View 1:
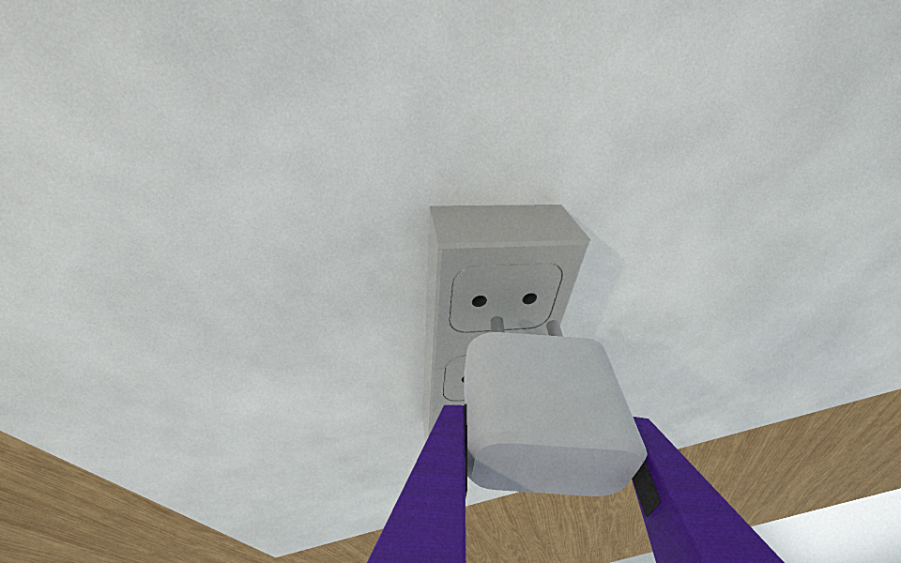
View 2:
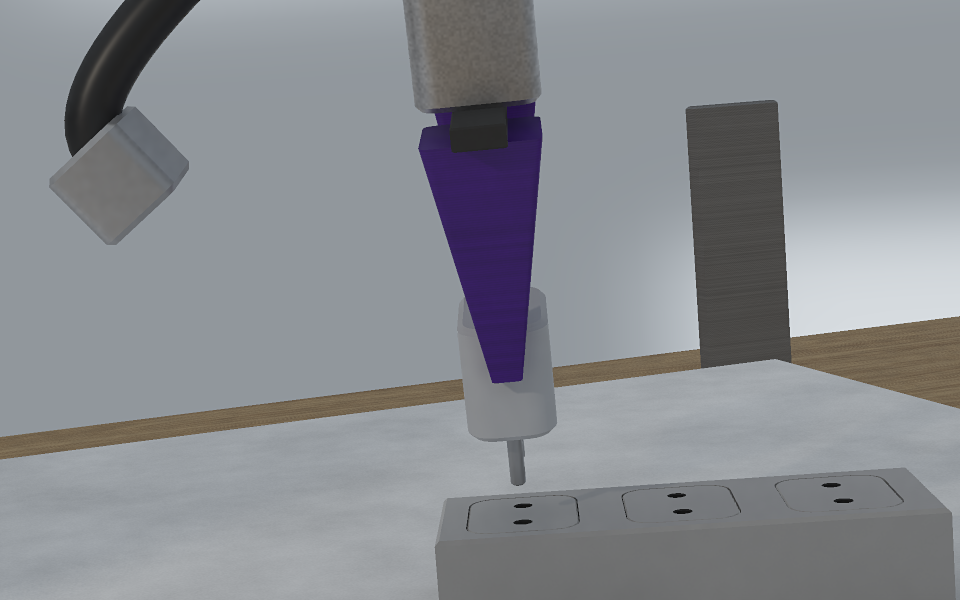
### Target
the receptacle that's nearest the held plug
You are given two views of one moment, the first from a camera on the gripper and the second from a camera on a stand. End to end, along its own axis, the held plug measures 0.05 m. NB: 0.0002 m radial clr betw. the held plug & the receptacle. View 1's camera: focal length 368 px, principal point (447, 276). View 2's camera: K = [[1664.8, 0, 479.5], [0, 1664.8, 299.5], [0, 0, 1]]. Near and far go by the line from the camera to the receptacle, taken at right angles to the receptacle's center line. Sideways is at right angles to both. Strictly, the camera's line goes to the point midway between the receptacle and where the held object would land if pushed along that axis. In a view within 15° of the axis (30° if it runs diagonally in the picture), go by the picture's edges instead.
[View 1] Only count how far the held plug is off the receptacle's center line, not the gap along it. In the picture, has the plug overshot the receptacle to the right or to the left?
It has overshot to the right.
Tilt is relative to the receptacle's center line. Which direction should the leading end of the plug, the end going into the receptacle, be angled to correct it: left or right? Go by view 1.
left
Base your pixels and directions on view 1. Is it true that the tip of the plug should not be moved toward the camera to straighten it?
No
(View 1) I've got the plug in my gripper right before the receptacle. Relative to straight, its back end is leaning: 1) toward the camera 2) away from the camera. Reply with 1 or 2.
1
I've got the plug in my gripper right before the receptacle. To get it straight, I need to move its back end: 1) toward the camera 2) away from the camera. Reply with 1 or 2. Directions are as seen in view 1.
2
